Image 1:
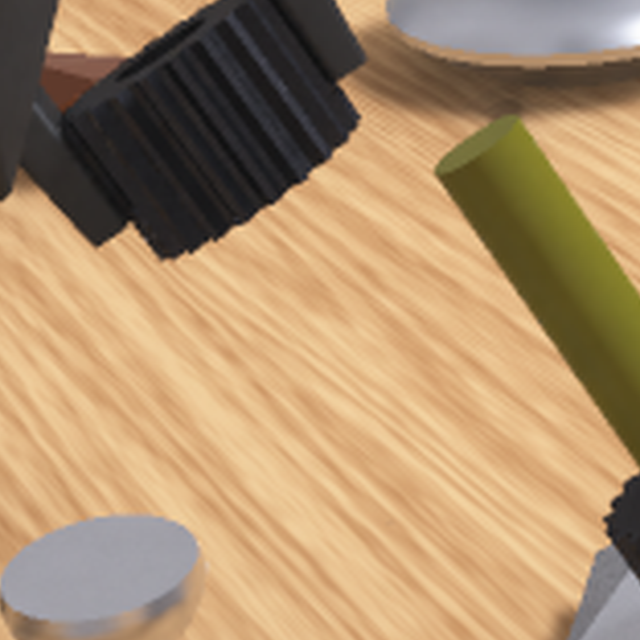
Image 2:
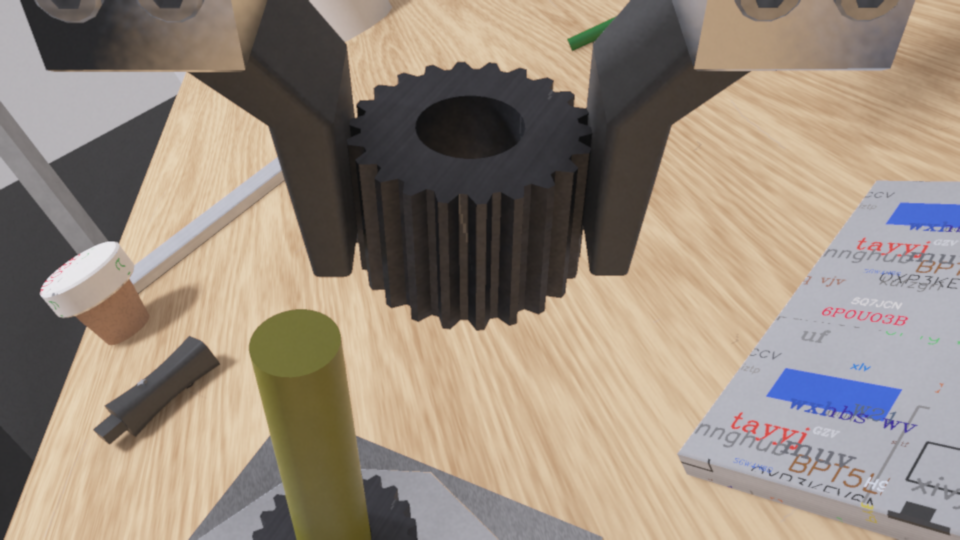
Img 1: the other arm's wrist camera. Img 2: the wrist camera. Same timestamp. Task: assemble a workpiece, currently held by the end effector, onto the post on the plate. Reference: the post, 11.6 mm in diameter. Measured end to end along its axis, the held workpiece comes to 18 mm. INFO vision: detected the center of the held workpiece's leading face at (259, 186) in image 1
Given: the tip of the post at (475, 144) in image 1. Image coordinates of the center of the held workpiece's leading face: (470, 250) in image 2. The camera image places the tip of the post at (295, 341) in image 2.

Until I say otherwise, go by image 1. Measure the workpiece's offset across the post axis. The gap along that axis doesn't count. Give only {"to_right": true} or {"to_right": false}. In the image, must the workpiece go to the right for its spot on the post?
{"to_right": true}
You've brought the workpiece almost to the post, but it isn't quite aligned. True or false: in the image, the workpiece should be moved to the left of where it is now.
False
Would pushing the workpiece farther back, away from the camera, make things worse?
No
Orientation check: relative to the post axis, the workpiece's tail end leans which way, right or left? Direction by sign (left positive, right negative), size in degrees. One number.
0
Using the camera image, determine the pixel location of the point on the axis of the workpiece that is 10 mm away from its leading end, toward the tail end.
(205, 112)
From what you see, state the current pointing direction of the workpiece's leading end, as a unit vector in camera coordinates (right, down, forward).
[0.54, 0.80, 0.26]
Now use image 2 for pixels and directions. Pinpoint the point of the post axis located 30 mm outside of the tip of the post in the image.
(256, 148)
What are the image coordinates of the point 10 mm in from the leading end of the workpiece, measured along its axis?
(470, 185)
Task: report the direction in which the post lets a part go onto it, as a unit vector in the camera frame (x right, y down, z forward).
[0.00, 0.72, 0.69]
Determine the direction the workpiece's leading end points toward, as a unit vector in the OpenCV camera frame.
[-0.01, 0.73, 0.69]
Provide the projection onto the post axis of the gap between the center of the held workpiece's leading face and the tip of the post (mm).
11.0
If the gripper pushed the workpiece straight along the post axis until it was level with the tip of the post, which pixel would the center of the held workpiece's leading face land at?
(470, 312)
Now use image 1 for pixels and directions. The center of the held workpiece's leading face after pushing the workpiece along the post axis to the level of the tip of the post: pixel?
(317, 266)
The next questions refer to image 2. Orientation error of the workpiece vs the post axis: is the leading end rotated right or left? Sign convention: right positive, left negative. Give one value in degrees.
0
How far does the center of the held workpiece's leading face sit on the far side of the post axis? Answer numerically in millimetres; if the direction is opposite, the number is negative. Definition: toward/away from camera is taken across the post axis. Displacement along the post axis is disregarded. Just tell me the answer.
1.9
